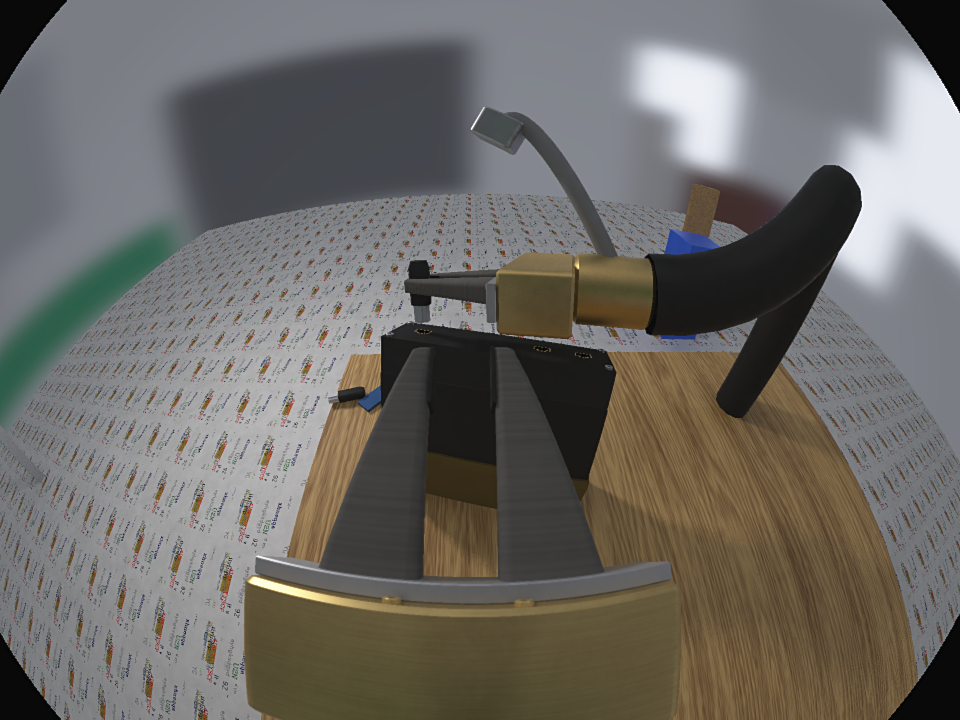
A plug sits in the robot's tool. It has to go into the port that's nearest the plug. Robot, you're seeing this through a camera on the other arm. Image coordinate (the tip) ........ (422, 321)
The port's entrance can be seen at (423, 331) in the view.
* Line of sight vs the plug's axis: 74°
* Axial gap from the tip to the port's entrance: 8.7 mm
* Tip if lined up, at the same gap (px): (423, 321)
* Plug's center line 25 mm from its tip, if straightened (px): (424, 292)
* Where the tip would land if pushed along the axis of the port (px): (422, 331)

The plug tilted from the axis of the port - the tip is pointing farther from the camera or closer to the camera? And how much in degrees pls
3° farther

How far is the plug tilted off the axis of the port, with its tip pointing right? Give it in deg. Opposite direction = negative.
+7

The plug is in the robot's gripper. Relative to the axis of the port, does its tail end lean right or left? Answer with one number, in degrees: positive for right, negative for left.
-7

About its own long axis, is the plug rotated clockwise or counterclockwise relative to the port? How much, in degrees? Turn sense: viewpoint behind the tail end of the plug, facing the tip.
Can't tell exactly from this view: somewhere between 33° clockwise and 2° counterclockwise. A closer look or another angle would help.

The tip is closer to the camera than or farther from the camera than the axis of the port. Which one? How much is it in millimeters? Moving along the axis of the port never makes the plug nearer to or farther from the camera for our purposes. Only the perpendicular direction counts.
Can't tell exactly from this view: somewhere between 2.0 mm closer and 12.0 mm farther. A closer look or another angle would help.
